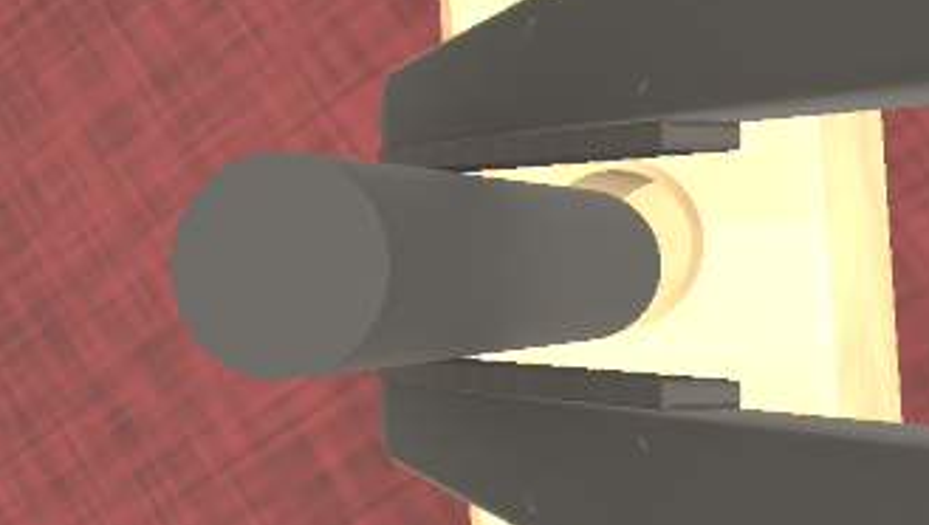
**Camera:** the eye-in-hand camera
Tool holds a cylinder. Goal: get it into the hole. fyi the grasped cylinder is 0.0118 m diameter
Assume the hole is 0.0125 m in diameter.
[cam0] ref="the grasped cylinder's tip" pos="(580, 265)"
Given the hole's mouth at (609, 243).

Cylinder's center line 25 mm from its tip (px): (489, 265)
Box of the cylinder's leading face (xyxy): [503, 189, 661, 340]
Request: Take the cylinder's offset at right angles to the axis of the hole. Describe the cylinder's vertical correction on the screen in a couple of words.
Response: Move it up
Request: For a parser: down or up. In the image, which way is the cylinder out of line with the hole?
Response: down
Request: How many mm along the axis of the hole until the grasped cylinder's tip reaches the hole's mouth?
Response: Unclear when looking along the axis: roughly 1 to 20 mm. A side view would settle it.
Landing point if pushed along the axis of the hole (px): (618, 265)
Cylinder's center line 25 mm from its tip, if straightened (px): (489, 265)
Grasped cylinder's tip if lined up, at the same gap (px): (570, 242)
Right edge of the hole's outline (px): (688, 243)
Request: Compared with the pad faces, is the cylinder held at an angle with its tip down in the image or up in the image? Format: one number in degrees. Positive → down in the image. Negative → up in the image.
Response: 0
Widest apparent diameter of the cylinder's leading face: 157 px
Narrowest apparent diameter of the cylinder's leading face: 151 px
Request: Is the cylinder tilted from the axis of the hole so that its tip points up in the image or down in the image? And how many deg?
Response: 0°
